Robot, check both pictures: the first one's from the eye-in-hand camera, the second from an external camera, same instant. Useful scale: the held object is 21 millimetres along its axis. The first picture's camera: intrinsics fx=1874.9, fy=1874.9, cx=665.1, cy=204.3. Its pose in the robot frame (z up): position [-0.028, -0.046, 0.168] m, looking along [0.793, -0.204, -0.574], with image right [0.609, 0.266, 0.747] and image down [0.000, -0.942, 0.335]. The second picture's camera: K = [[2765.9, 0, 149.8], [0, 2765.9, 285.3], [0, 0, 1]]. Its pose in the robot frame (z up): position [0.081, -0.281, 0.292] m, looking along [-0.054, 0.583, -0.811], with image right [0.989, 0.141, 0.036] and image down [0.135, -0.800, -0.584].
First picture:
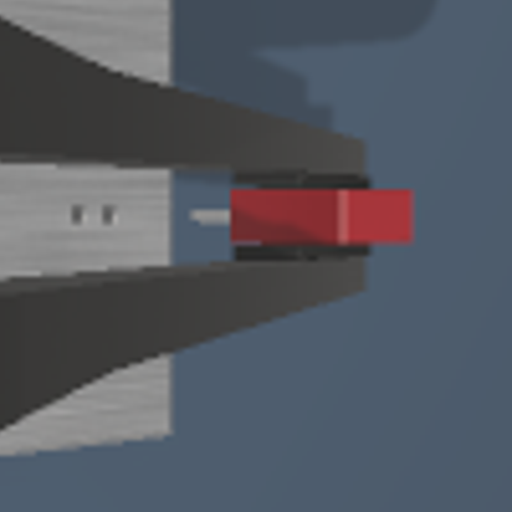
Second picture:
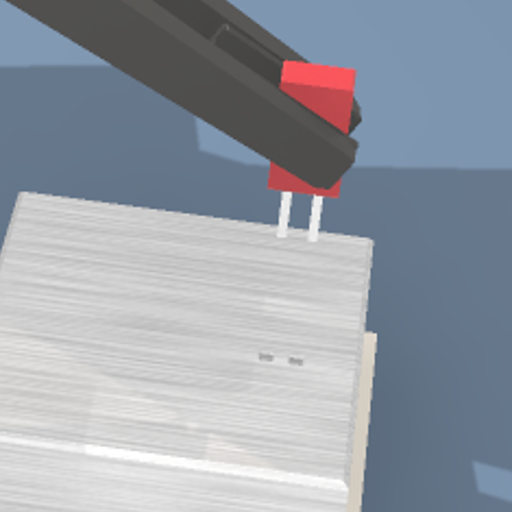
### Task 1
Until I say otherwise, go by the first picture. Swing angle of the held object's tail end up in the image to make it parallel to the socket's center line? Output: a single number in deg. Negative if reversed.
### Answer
0
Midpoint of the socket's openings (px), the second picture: (281, 358)
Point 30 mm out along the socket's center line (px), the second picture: (310, 140)
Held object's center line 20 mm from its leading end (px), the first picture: (367, 215)
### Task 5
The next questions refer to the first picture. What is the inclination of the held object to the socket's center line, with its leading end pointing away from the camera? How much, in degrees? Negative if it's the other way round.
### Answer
0
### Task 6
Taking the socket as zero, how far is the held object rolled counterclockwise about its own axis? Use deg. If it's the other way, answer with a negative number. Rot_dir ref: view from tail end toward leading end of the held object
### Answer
0
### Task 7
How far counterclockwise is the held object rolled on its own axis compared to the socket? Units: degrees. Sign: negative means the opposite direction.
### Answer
0
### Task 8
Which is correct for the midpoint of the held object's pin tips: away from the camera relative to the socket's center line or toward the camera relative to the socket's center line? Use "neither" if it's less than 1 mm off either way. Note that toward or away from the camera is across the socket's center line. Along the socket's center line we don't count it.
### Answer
neither
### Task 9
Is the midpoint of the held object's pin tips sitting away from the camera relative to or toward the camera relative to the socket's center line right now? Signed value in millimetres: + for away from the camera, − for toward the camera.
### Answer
0.0
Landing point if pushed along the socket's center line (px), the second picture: (280, 358)
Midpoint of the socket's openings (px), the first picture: (95, 214)
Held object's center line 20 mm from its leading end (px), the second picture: (317, 85)
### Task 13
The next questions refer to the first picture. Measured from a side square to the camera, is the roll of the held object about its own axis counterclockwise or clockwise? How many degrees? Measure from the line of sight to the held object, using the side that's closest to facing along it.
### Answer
Can't tell exactly from this view: probably between 10° clockwise and 19° counterclockwise. I'd look again from closer, or from another side.
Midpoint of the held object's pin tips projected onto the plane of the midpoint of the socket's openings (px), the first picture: (94, 214)
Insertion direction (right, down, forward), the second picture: [-0.08, 0.82, 0.57]
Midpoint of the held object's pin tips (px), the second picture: (297, 236)
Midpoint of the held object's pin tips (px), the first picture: (211, 215)
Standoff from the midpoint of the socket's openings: 17.1 mm
